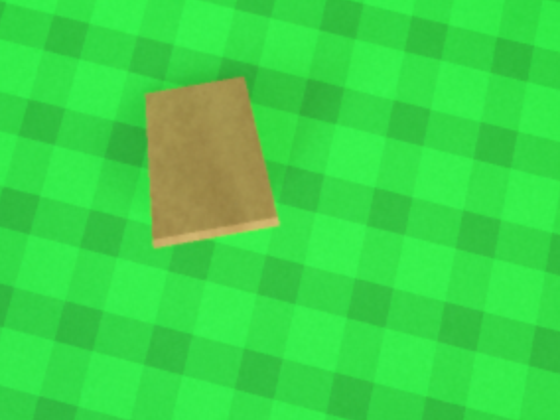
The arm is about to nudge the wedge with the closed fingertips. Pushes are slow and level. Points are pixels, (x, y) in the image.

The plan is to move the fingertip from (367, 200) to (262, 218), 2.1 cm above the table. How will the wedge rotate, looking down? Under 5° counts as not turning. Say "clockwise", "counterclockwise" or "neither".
clockwise
